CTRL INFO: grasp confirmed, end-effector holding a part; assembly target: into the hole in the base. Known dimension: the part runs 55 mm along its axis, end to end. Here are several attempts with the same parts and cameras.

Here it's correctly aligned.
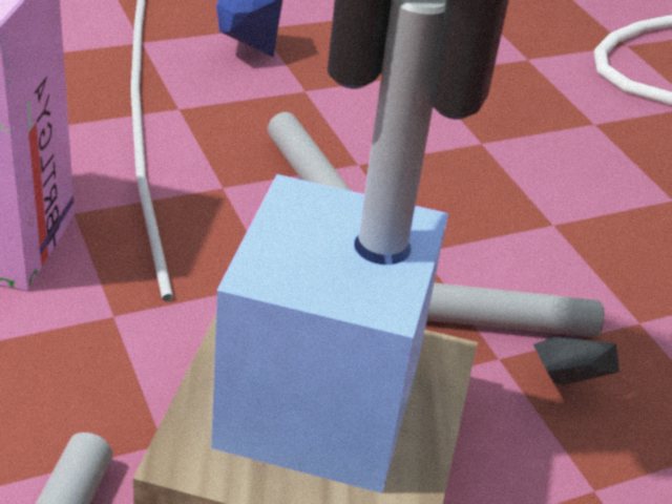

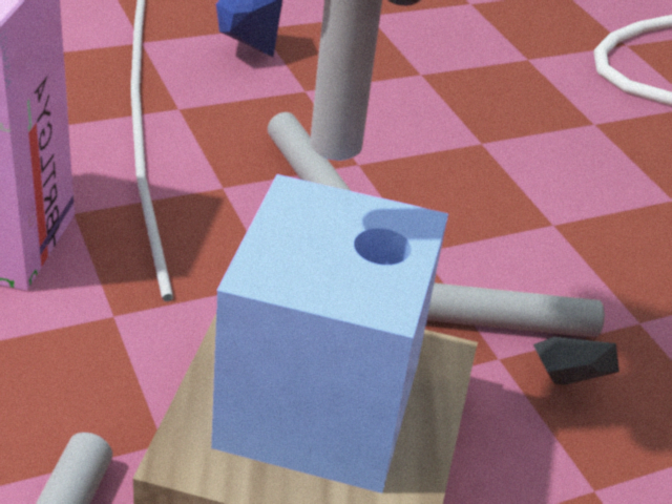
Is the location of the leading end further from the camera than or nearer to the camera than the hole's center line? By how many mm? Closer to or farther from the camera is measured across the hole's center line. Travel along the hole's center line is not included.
further, 4.5 mm
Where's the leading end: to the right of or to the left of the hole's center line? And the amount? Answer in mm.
left, 12.0 mm
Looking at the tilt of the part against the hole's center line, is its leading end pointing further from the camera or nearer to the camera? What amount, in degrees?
0 degrees
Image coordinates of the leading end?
(336, 147)
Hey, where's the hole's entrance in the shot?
(382, 246)
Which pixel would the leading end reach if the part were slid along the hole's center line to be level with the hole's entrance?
(326, 225)
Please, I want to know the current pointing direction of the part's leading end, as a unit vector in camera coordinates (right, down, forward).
[-0.10, 0.77, 0.64]

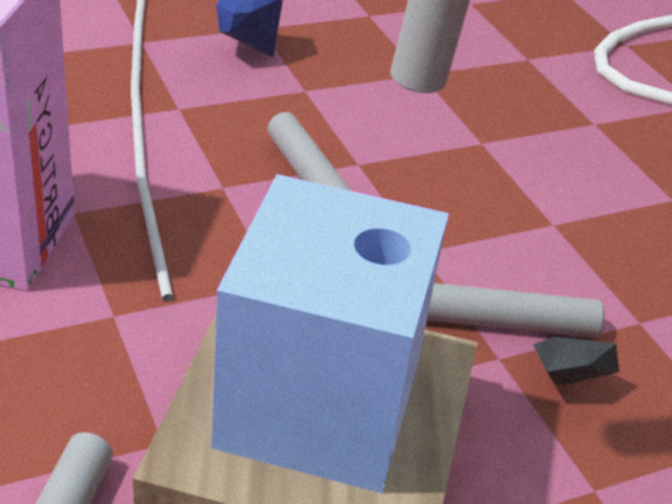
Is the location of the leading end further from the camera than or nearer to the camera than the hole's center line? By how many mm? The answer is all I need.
nearer, 0.8 mm
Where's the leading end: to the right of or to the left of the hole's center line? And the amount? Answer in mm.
right, 1.5 mm
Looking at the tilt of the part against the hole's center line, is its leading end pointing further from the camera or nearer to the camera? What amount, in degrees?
nearer, 3 degrees
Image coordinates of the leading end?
(417, 80)
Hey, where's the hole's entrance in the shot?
(382, 246)
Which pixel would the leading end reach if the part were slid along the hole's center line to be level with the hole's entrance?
(389, 249)
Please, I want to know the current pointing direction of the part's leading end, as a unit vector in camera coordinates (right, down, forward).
[-0.19, 0.78, 0.60]

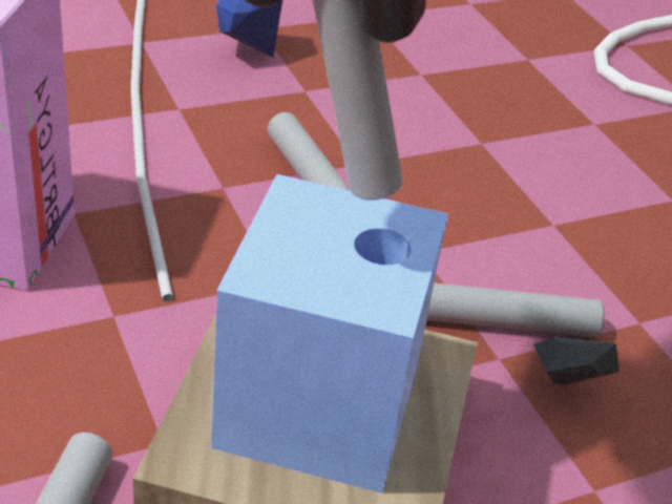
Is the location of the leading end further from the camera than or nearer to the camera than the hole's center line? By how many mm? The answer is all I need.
nearer, 4.0 mm
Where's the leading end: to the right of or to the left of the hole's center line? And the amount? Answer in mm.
left, 2.8 mm
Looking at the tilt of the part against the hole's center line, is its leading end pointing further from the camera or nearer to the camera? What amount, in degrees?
nearer, 6 degrees
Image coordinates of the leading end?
(377, 188)
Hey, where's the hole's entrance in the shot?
(382, 246)
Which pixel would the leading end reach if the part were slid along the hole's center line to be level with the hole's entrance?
(367, 256)
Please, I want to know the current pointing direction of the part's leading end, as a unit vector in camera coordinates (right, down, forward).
[0.18, 0.83, 0.52]

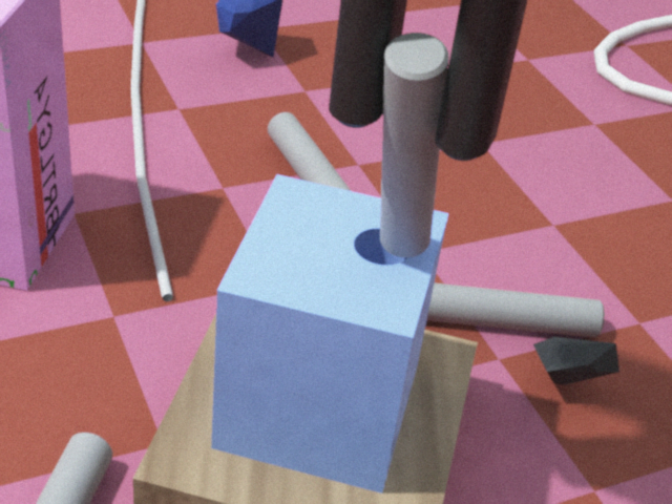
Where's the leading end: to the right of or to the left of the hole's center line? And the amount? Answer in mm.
right, 4.3 mm
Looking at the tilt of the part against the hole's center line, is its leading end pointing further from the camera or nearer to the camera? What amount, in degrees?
further, 19 degrees
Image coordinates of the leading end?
(405, 238)
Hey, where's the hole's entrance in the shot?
(382, 246)
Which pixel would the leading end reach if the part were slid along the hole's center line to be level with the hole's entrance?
(403, 249)
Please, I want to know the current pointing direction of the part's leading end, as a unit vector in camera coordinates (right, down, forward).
[0.02, 0.54, 0.84]

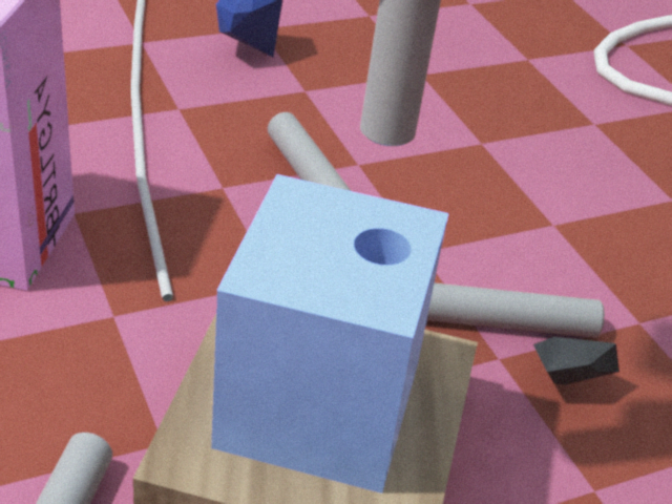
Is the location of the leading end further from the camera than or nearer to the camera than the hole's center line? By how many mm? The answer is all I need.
nearer, 4.3 mm
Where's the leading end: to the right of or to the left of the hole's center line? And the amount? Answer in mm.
left, 2.5 mm
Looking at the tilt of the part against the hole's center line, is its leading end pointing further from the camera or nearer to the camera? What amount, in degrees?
nearer, 4 degrees
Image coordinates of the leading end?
(387, 134)
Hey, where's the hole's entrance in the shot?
(382, 246)
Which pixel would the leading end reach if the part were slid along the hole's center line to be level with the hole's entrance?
(368, 257)
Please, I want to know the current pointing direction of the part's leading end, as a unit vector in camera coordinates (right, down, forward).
[-0.12, 0.80, 0.58]
